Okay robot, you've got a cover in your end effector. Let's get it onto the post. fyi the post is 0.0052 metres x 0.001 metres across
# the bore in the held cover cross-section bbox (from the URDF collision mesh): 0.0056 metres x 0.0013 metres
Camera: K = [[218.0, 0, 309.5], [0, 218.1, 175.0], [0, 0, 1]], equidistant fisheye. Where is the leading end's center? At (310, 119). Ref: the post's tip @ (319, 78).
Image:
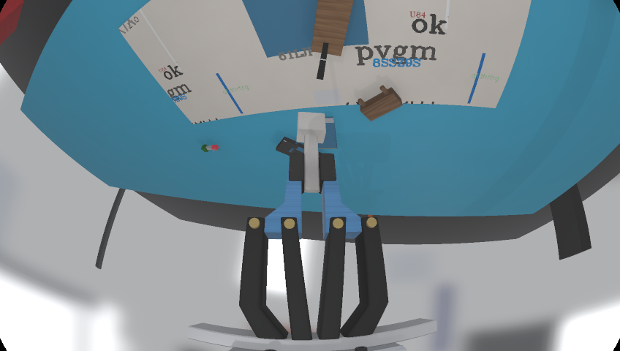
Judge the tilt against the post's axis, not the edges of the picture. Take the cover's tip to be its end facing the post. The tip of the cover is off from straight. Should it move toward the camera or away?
toward
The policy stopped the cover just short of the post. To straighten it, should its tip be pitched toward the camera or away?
Its tip should be pitched toward the camera.
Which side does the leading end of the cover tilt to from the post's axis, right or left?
Left
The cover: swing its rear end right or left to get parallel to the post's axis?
Left
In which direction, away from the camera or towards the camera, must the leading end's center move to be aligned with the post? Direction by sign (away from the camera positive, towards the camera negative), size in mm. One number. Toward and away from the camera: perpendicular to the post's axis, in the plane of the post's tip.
-1.7
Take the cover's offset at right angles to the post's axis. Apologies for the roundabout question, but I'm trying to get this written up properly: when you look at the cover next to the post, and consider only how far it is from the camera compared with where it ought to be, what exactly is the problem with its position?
It's too far from the camera
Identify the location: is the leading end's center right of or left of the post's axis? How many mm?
1.5 mm left
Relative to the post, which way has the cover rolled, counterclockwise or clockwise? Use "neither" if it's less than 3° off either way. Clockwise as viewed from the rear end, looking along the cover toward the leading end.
neither
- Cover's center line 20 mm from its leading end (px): (311, 143)
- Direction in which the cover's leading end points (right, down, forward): [-0.01, -0.87, 0.50]
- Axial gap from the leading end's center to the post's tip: 41.8 mm
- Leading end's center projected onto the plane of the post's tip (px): (317, 80)
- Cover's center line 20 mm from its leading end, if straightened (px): (306, 144)
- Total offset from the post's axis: 2.2 mm
